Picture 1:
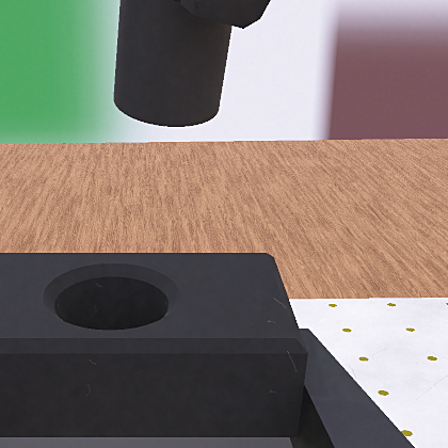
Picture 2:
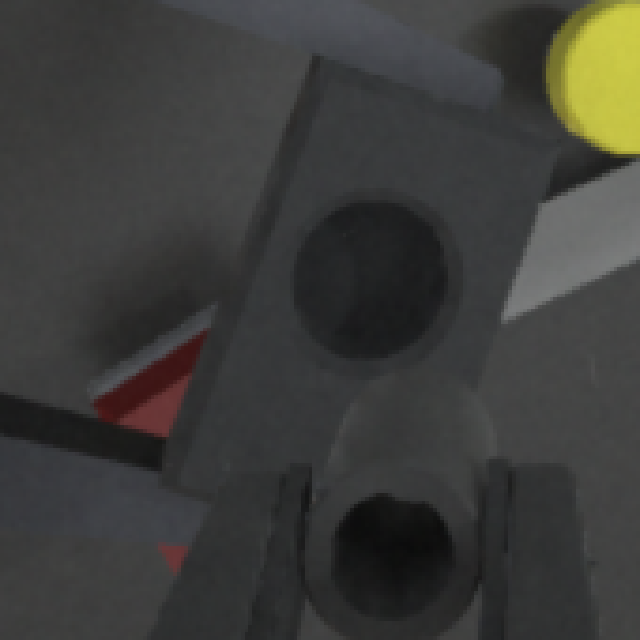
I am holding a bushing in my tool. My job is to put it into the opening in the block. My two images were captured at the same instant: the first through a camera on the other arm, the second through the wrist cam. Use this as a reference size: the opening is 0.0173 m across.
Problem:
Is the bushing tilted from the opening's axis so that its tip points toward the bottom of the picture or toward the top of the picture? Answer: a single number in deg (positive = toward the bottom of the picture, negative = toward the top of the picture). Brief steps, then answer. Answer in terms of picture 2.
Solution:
Tip at (417, 448)
20 mm back along its center line: (397, 532)
If it were straight, that would be at (443, 526)
The difference has a component of 4.2 px toward the bottom of the picture
At about 12.82 px/mm, that's 4.2 / 12.82 = 0.3 mm
Its rear end leans asin(0.3 / 20) = 1° that way, so its tip points toward the top of the picture
Answer: -1
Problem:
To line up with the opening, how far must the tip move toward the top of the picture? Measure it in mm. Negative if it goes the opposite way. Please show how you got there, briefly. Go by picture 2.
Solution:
Tip at (417, 448), opening at (371, 283)
Gap along the axis ≈ 27.5 mm
Pushed straight in, it lands at (390, 367)
Its miss has a component of 85.7 px toward the bottom of the picture
Scale that way ≈ 9.39 px/mm
Offset = 85.7 / 9.39 = 9.1 mm
Answer: +9.1
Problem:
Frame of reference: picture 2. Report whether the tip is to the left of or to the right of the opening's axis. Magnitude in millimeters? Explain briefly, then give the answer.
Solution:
Tip at (417, 448), opening at (371, 283)
Gap along the axis ≈ 27.5 mm
Pushed straight in, it lands at (390, 367)
Its miss has a component of 20.0 px to the right
Scale that way ≈ 9.16 px/mm
Offset = 20.0 / 9.16 = 2.2 mm
Answer: 2.2 mm right
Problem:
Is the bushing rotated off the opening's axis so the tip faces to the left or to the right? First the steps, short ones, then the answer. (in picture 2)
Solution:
Tip at (417, 448)
20 mm back along its center line: (397, 532)
If it were straight, that would be at (443, 526)
The difference has a component of 45.4 px to the left
At about 12.31 px/mm, that's 45.4 / 12.31 = 3.7 mm
Its rear end leans asin(3.7 / 20) = 11° that way, so its tip points to the right
Answer: Right
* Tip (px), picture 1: (166, 102)
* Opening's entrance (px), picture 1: (111, 294)
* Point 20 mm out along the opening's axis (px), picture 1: (109, 167)
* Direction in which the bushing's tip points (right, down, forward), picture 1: [-0.08, 0.78, 0.62]
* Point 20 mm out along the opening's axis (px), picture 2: (387, 328)
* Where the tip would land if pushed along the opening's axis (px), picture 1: (162, 277)
